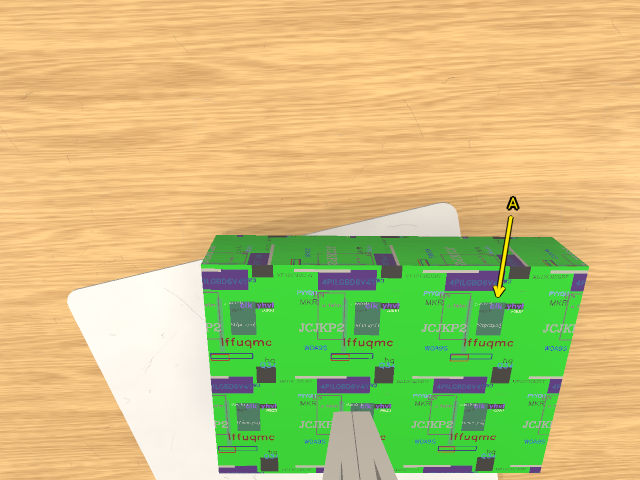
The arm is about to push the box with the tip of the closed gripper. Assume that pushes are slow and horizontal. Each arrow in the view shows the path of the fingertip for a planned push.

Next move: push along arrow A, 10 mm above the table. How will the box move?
It slides, and turns clockwise by about 15° (seen from above).
